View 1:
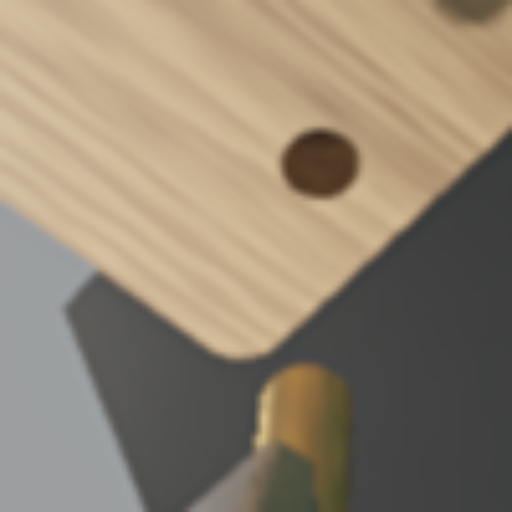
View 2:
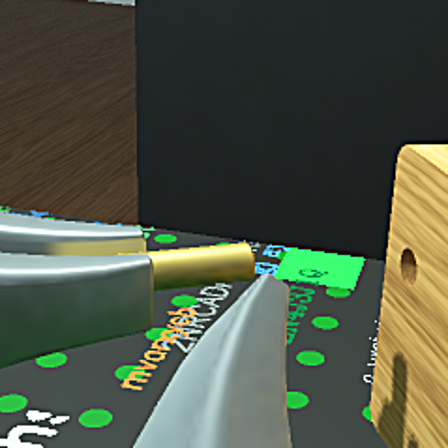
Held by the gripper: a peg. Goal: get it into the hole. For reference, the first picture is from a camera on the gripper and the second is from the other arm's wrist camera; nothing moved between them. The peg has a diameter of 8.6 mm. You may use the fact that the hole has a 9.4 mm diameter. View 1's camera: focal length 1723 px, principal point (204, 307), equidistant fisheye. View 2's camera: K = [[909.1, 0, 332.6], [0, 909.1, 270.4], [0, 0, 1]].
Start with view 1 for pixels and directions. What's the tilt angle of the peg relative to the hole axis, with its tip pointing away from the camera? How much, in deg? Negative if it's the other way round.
2
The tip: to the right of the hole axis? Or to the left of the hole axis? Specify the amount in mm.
1.8 mm left
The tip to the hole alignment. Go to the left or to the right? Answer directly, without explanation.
Right
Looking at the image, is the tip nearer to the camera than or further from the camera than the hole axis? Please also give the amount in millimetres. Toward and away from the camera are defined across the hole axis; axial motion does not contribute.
3.9 mm further
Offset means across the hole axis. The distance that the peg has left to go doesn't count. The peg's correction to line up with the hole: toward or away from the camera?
Toward
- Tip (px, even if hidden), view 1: (308, 399)
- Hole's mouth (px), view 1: (320, 164)
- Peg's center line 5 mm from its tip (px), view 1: (306, 429)
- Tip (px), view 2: (250, 261)
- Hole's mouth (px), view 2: (408, 267)
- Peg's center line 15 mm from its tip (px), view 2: (184, 268)
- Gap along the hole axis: 39.0 mm
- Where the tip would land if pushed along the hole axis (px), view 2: (408, 249)
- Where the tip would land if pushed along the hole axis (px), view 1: (305, 194)
